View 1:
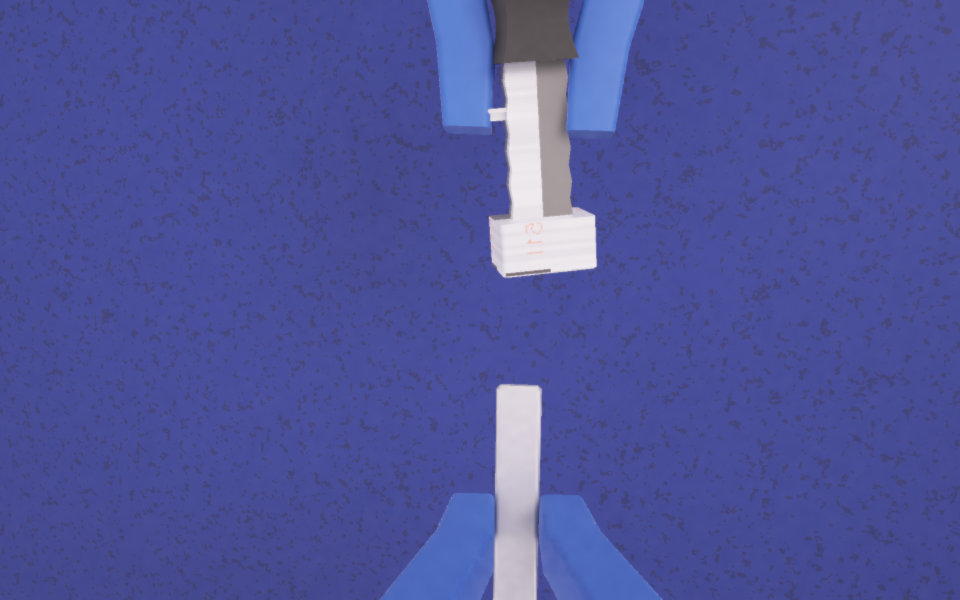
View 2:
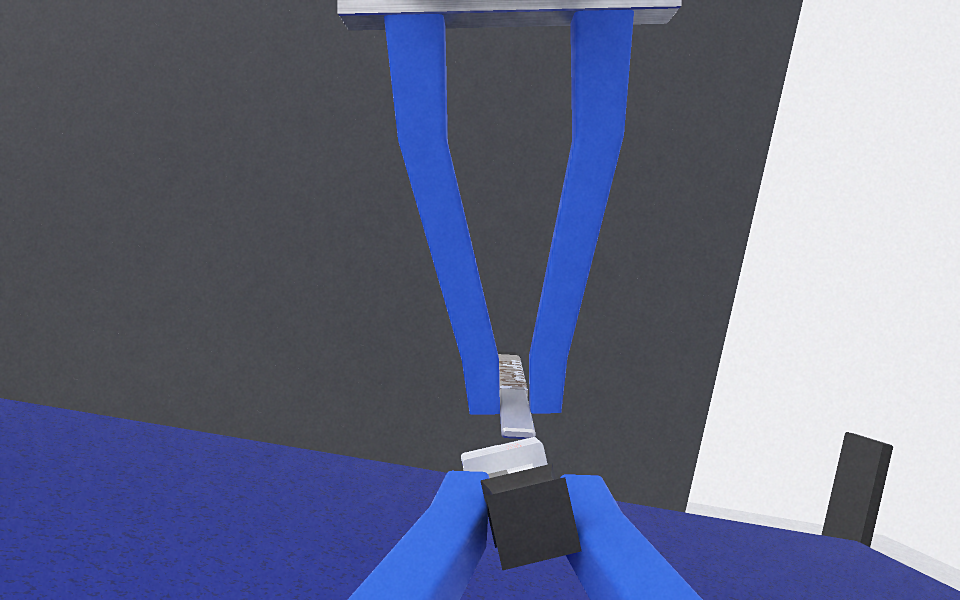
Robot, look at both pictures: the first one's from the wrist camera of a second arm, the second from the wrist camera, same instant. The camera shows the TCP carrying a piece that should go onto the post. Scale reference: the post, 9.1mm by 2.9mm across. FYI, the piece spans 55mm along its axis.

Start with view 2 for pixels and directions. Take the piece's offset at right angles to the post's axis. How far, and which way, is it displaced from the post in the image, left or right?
4.6 mm left

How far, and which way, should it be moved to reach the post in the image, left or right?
4.6 mm right

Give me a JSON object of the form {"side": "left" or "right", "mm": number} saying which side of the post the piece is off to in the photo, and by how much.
{"side": "left", "mm": 4.6}

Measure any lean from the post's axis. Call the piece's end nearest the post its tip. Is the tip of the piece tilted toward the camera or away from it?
away

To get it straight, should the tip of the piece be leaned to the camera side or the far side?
Lean it 7° to the camera side.

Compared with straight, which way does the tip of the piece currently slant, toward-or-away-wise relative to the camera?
Away from the camera

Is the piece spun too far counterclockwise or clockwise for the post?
Counterclockwise

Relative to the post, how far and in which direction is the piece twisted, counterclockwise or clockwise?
It's twisted 16° counterclockwise.

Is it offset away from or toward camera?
Away

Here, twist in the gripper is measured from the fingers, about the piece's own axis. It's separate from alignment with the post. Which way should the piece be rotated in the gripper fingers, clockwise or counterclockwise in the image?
Clockwise

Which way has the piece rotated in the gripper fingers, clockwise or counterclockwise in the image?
Counterclockwise

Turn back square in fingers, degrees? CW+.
+14°

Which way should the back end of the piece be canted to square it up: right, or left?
It should be canted left.
